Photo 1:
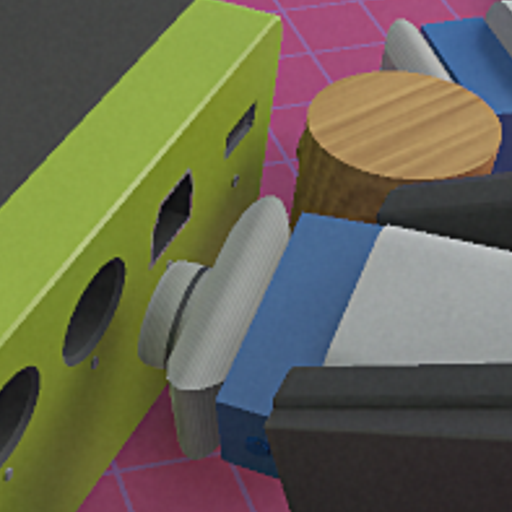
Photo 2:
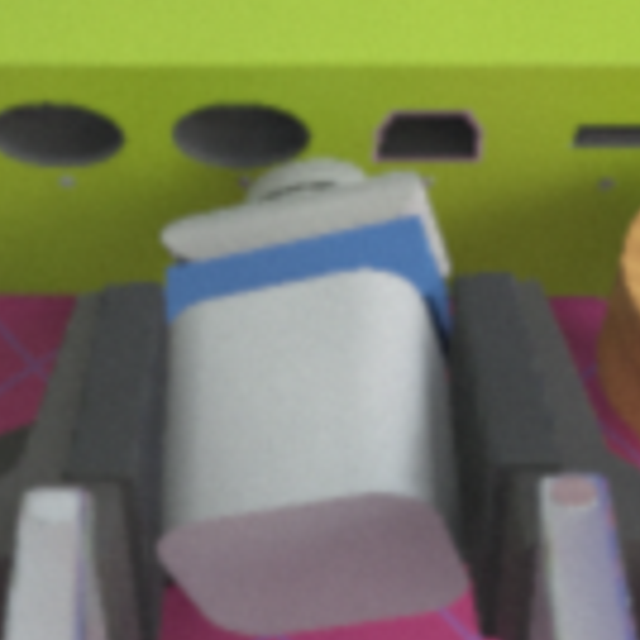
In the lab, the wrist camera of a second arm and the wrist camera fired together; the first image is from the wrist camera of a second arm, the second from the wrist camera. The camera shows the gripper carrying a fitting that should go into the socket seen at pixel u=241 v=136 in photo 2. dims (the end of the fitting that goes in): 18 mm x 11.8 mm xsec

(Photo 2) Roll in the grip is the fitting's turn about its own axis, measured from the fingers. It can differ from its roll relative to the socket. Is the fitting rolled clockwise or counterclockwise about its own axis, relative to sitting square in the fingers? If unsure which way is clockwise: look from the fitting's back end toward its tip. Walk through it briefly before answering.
Across its tip, its midline runs from [250, 202] to [363, 177]
Square in the fingers, that would run from [247, 191] to [365, 188]
So it's rolled about 16° counterclockwise
Answer: Counterclockwise
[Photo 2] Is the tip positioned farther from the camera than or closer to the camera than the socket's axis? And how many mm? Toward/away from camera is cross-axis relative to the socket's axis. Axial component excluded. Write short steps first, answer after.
Photo 2: tip at [306, 189], socket at [241, 136]
Photo 1: tip at [159, 311], socket at [94, 312]
Let g be the gap along the axis, d the offset away from photo 2's camera, and s the offset to the right in photo 2
s ≈ 9.7 mm
In photo 2 it looks 6.9 mm out along the axis: 0.74 g + 0.67 d - 0.02 s = 6.9
In photo 1 it looks -3.3 mm across the axis (down is positive): 0.78 d - 0.62 s = -3.3
Solving: g = 6.4 mm, d = 3.5 mm
Answer: Farther, 3.5 mm
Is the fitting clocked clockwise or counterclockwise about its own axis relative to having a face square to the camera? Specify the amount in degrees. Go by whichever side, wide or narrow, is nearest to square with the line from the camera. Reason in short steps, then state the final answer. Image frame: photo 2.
Across its tip, its midline runs from [250, 202] to [363, 177]
Square to the camera, that would run from [247, 191] to [365, 188]
So it's rolled about 16° counterclockwise
Answer: Counterclockwise, 16°
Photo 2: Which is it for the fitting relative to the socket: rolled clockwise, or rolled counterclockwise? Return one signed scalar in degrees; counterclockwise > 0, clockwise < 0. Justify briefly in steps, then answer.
Across its tip, its midline runs from [250, 202] to [363, 177]
Matched to the socket, that would run from [247, 191] to [365, 188]
So it's rolled about 15° counterclockwise
Answer: 15
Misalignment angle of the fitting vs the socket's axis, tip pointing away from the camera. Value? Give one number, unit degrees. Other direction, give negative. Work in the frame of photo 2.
4
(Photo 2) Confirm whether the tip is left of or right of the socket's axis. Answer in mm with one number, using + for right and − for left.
9.7
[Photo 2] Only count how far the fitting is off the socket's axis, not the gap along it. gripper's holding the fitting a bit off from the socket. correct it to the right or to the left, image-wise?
to the left
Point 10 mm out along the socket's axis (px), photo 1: [155, 333]
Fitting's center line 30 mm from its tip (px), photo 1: [349, 359]
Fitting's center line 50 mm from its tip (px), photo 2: [314, 490]
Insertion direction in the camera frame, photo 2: [0.02, -0.84, 0.54]
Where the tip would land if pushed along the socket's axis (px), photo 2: [307, 156]
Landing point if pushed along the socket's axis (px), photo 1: [122, 298]
